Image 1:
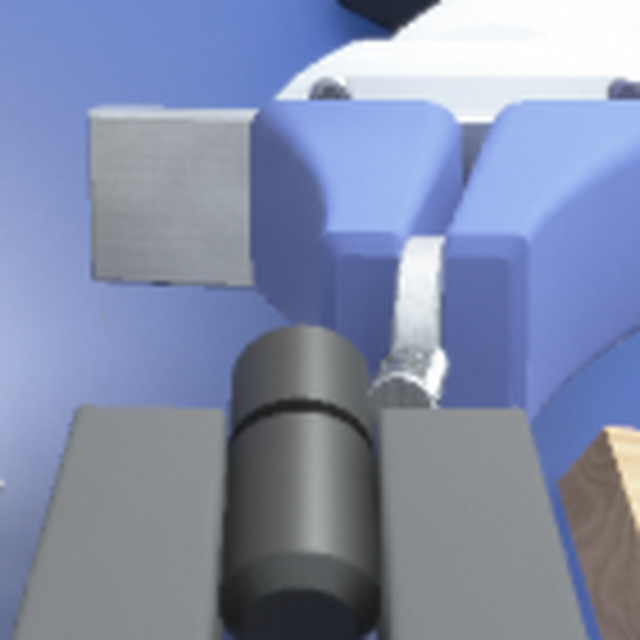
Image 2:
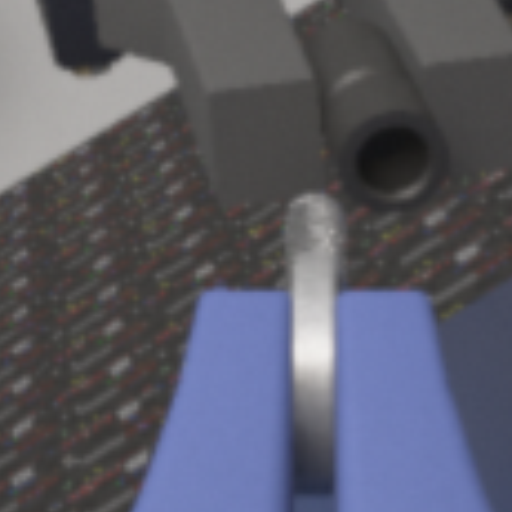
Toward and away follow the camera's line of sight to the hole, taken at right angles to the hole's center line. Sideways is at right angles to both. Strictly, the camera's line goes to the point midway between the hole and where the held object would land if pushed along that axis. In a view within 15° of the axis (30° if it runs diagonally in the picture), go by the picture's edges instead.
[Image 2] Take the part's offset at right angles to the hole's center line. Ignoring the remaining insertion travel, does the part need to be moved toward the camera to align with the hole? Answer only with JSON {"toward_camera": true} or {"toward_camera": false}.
{"toward_camera": true}
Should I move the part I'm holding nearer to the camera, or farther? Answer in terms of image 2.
I should move it nearer.
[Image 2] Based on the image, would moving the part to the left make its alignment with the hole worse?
Yes
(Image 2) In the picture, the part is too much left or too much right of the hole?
Too much left
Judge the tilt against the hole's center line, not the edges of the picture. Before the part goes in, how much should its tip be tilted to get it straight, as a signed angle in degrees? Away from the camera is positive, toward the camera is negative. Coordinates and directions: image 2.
+17°
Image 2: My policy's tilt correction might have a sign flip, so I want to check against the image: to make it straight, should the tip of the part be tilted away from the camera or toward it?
The tip should be tilted away from the camera.
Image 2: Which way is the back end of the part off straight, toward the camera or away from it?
Away from the camera, by 17°.
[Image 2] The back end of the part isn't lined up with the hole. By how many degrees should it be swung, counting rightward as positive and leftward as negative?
+15°
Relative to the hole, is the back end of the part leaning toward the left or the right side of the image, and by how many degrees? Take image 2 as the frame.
Toward the left side, 15 degrees
